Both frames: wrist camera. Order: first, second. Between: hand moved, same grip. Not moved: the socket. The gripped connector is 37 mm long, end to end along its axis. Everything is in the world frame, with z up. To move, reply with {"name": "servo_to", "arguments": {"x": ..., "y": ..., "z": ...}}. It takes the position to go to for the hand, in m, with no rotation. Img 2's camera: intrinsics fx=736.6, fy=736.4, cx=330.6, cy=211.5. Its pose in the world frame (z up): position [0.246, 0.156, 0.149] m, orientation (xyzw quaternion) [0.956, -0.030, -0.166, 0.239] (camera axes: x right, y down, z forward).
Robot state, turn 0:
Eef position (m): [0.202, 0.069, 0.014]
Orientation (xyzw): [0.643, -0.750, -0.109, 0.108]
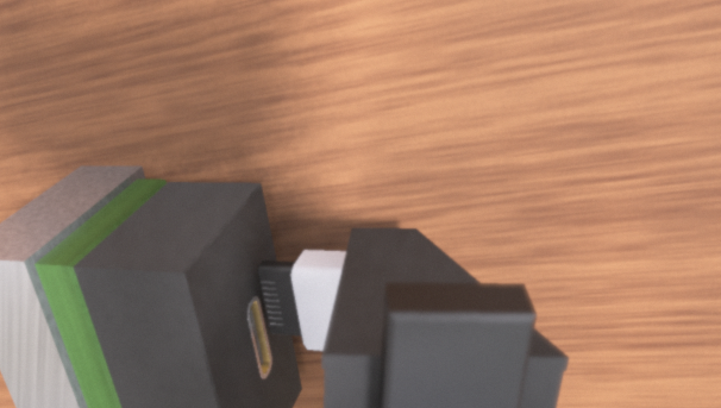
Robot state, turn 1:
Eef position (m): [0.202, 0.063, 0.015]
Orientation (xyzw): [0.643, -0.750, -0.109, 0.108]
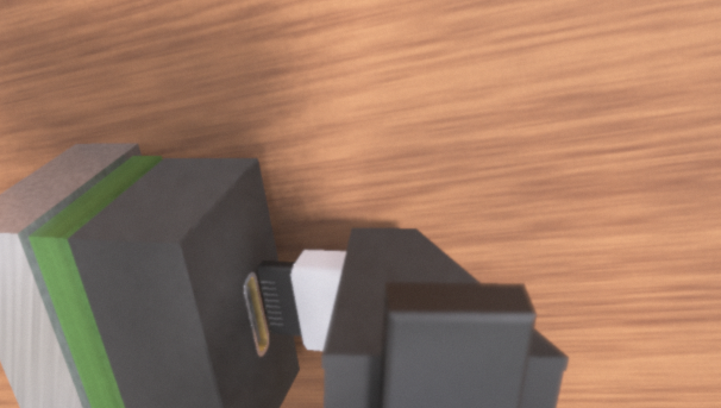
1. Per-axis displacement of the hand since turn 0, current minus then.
[0.000, -0.006, 0.001]

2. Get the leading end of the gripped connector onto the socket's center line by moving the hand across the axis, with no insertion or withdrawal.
{"name": "servo_to", "arguments": {"x": 0.202, "y": 0.060, "z": 0.018}}
